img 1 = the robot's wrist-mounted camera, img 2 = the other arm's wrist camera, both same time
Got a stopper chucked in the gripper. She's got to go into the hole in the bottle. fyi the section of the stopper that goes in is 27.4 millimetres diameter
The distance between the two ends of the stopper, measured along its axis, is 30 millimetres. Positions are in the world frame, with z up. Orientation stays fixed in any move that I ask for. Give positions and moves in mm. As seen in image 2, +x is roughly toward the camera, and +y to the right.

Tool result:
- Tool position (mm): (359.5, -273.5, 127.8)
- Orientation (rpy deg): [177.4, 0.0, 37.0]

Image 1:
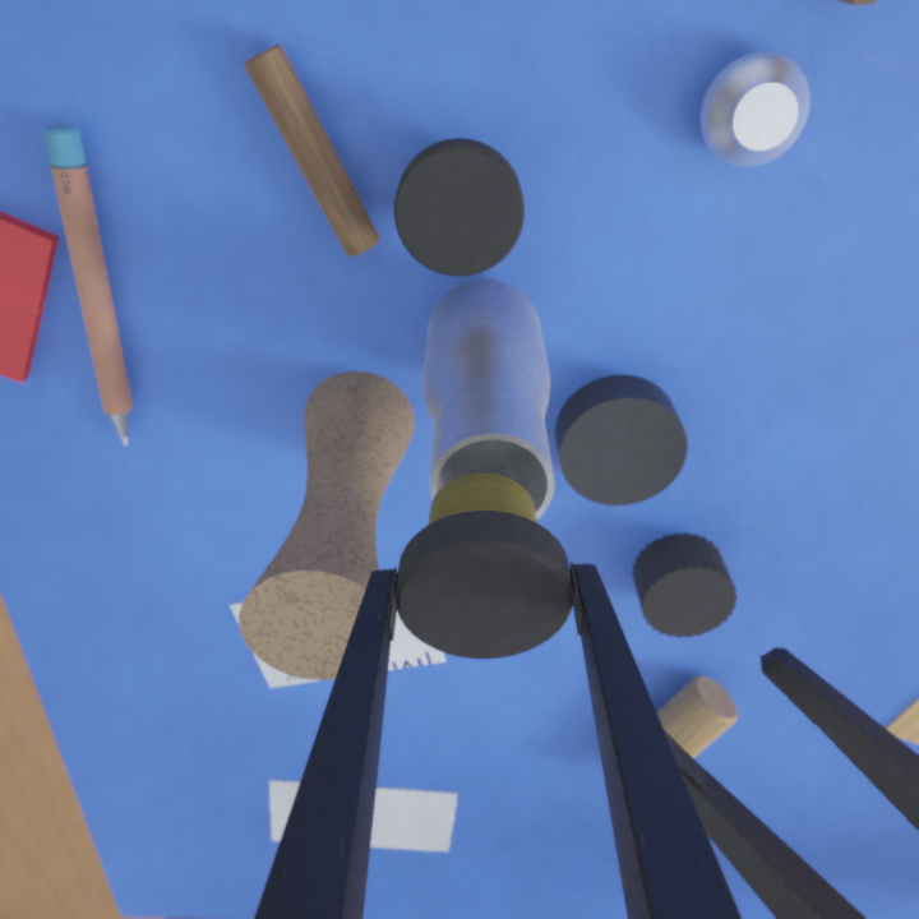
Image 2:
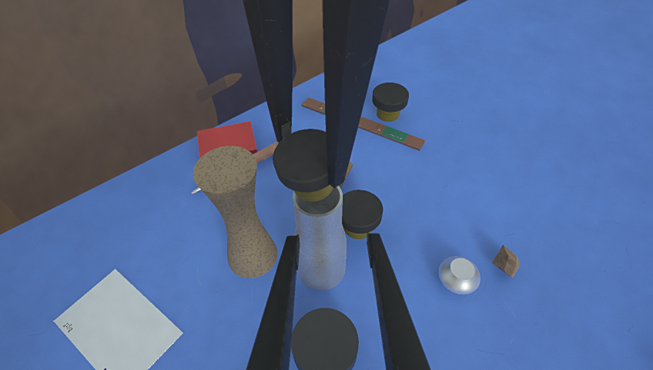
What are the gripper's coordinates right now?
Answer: (359.5, -273.5, 127.8)
